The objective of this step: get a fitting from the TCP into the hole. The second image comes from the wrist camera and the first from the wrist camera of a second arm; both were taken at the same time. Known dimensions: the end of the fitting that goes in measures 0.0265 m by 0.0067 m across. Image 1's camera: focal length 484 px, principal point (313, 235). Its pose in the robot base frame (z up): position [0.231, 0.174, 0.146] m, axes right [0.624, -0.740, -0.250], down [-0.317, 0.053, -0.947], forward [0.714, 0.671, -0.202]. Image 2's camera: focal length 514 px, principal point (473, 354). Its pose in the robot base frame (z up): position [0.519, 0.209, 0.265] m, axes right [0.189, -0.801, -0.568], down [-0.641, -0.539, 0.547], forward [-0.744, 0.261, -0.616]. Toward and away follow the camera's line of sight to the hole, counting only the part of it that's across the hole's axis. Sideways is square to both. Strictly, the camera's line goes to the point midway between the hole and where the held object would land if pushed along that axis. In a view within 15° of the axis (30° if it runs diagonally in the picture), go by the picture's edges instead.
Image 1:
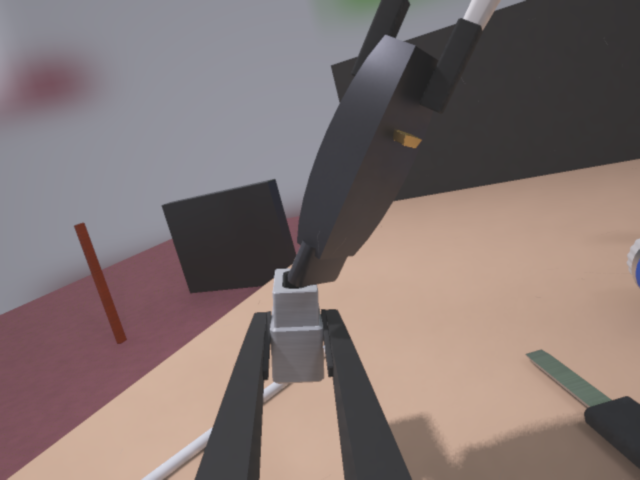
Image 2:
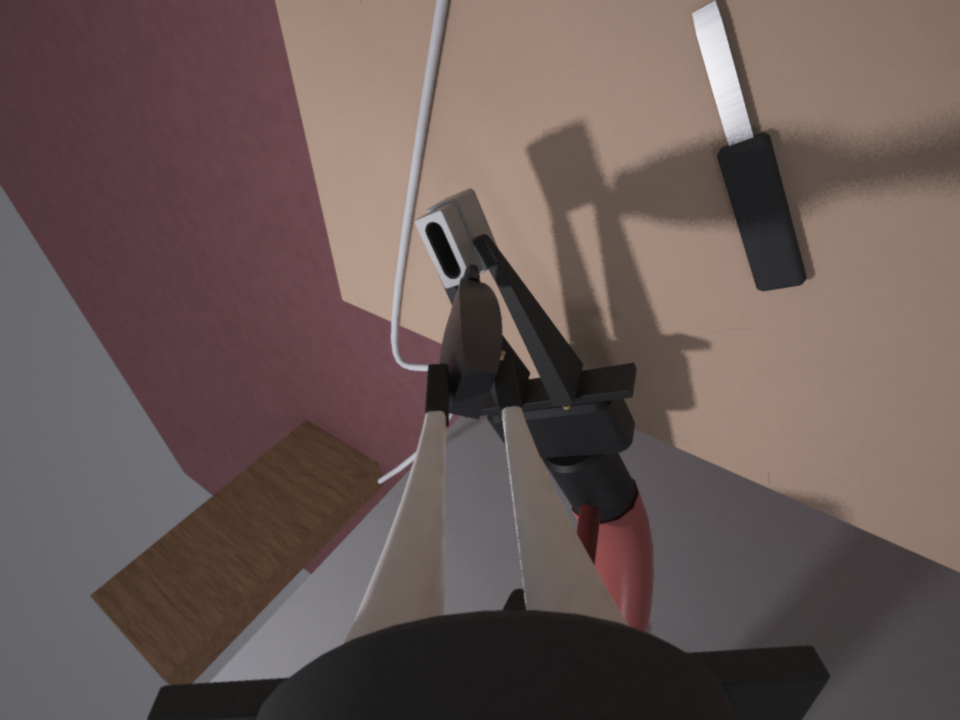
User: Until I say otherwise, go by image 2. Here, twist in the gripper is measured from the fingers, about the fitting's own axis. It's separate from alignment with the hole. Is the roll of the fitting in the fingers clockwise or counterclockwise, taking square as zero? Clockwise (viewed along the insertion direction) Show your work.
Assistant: Across its tip, its midline runs from (460, 286) to (472, 289)
Square in the fingers, that would run from (459, 288) to (472, 287)
So it's rolled about 19° clockwise
=> clockwise

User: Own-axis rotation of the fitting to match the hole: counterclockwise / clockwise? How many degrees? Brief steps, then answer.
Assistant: Across its tip, its midline runs from (460, 286) to (472, 289)
Matched to the hole, that would run from (460, 290) to (472, 285)
So it's rolled about 42° clockwise
=> 42° counterclockwise

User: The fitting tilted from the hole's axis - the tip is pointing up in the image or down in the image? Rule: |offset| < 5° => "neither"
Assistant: up

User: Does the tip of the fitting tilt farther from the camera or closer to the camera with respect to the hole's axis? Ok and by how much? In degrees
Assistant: 19° farther

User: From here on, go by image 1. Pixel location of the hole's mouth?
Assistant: (295, 278)

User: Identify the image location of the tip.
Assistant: (312, 279)

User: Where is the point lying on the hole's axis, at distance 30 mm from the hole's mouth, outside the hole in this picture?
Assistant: (292, 205)

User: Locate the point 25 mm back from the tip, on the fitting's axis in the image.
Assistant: (339, 219)

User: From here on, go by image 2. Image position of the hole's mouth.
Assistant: (443, 251)

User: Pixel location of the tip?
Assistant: (466, 287)

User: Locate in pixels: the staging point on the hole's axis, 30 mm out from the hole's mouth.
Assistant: (412, 274)

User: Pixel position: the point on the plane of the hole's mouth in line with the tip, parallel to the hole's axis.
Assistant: (470, 284)

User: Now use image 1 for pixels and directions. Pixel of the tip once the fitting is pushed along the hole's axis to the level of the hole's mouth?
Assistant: (312, 291)
